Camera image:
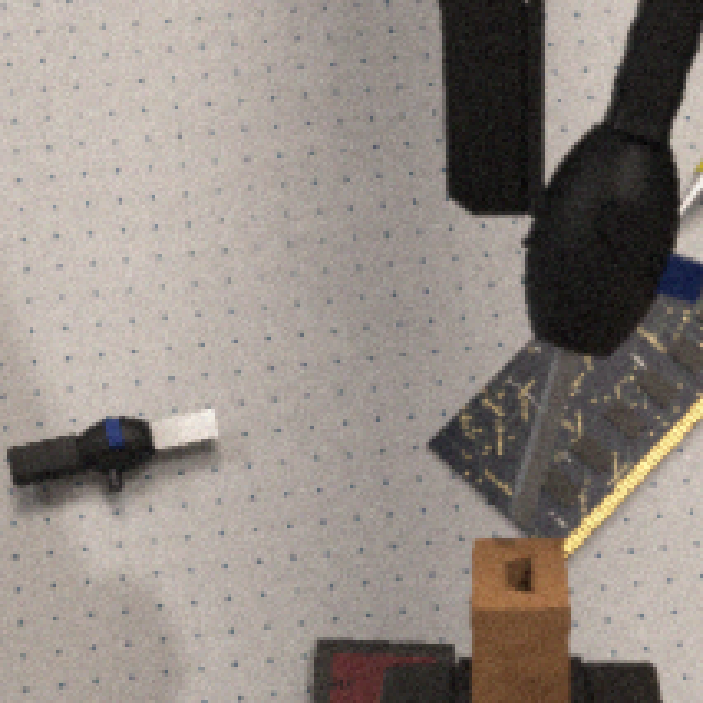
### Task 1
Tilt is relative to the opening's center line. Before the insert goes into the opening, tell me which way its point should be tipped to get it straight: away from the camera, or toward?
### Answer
Away
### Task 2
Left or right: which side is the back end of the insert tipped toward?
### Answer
Right
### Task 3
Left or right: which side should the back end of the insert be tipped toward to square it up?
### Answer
Left
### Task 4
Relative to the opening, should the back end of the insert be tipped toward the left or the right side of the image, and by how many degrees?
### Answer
Toward the left side, 17 degrees
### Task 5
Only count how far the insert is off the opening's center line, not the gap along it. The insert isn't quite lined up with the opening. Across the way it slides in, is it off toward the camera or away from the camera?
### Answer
away
